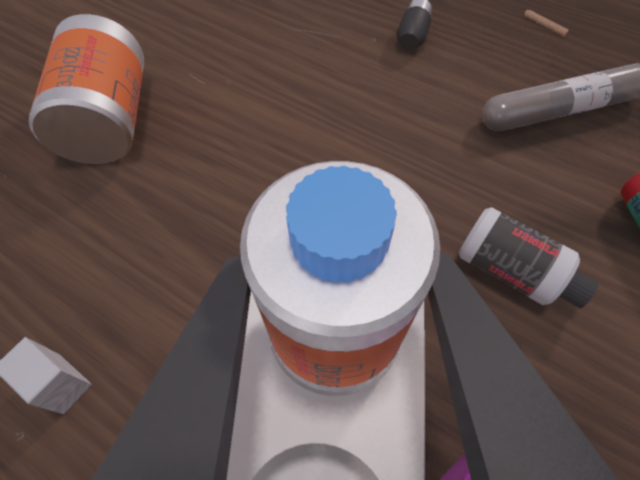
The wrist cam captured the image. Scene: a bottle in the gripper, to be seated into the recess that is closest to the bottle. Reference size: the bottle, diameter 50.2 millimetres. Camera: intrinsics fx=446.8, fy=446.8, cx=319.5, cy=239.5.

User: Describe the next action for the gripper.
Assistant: It's lined up and straight, so guide it straight in.
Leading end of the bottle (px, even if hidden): (335, 325)
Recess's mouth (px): (335, 327)
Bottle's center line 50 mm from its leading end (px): (338, 271)
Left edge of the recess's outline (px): (269, 323)
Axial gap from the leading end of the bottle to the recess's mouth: 2 mm
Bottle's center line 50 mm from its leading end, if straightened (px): (338, 270)
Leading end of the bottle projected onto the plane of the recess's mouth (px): (335, 327)
